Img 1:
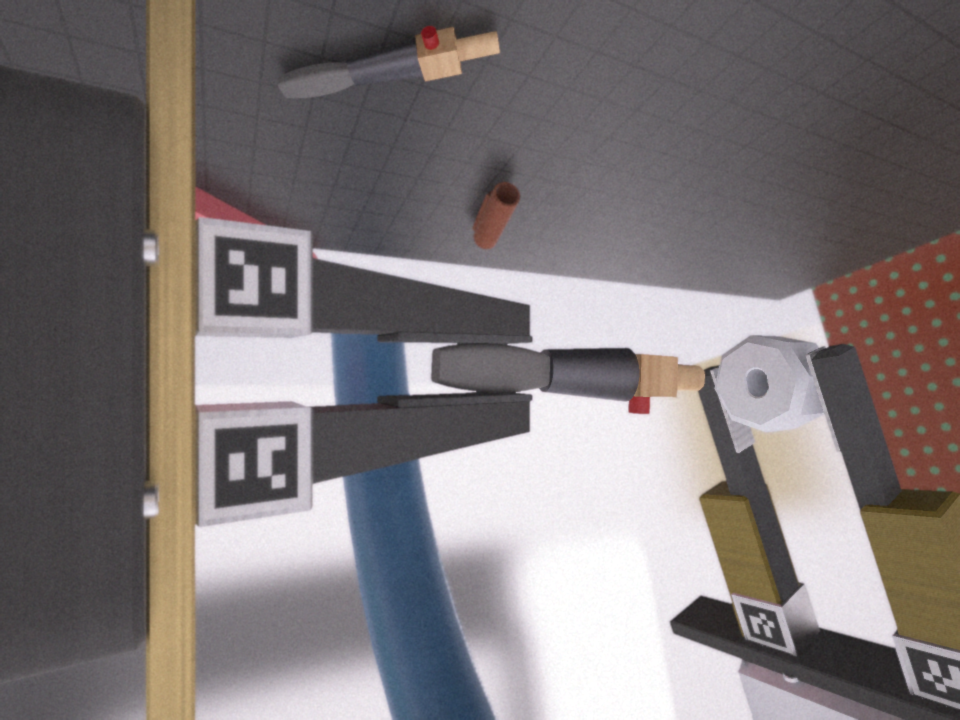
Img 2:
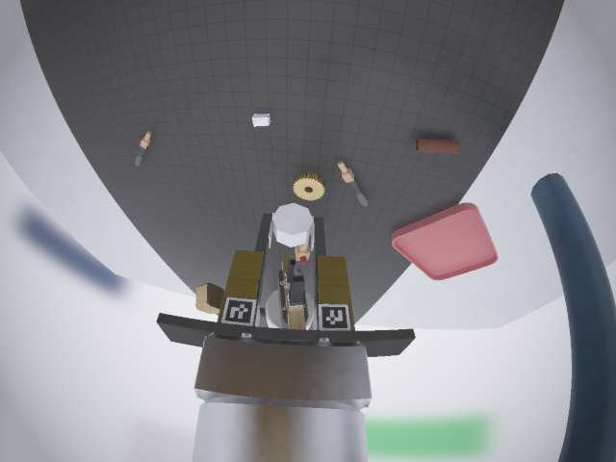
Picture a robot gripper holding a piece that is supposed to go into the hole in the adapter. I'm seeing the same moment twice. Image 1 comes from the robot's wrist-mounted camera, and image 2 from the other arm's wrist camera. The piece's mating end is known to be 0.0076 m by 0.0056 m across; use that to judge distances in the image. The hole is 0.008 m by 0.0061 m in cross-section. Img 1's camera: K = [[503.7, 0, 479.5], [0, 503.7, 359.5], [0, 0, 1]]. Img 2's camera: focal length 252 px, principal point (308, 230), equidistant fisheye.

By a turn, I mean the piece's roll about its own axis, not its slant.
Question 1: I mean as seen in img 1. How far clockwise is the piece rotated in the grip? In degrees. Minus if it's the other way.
0.0
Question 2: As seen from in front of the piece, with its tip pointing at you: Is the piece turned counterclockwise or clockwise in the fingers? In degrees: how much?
0.0 deg
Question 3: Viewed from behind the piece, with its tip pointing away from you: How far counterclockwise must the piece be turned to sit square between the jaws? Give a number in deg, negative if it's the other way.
0.0
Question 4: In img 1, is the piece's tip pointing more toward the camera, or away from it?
away
